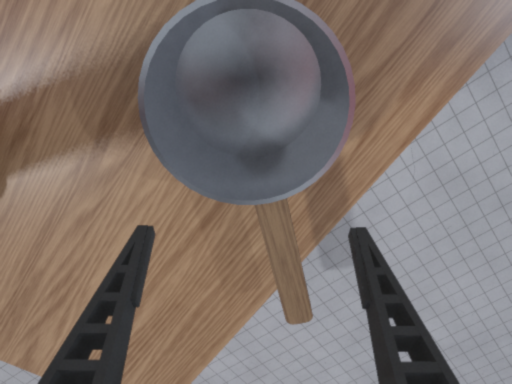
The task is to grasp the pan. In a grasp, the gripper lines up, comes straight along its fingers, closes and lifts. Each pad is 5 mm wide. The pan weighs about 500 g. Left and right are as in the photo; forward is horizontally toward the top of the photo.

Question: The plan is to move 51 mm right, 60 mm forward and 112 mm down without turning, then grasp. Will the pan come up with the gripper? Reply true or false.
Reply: false
